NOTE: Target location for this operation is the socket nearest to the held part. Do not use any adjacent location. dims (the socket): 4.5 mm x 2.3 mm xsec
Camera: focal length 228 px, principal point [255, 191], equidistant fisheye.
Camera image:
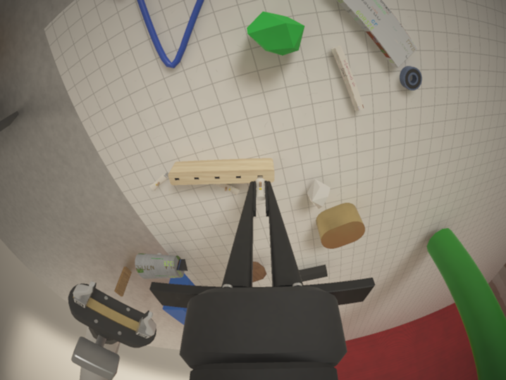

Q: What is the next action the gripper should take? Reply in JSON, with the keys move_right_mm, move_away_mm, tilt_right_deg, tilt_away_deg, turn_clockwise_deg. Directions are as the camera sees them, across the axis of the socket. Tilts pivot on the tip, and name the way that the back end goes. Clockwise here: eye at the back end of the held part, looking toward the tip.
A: {"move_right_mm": 0.0, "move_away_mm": 0.0, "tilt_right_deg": 0, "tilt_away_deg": 0, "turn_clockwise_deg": 0}
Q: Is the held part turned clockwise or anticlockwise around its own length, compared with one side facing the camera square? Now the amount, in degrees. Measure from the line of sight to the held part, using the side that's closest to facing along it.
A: Unclear from this view: somewhere between 36° clockwise and 27° anticlockwise. A closer look or another angle would help.
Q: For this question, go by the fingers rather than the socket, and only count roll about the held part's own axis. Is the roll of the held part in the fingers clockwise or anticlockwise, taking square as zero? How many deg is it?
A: Hard to tell from this view: probably between 20° clockwise and 42° anticlockwise. I'd look again from closer, or from another side.
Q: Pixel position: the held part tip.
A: [260, 177]
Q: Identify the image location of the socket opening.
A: [260, 176]
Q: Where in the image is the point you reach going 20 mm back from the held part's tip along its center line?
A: [260, 189]
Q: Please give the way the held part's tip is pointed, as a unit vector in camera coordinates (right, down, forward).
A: [0.00, -0.60, 0.80]
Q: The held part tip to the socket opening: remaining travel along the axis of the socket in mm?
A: 0.8 mm
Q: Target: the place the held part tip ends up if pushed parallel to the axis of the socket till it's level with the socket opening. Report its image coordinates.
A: [260, 176]
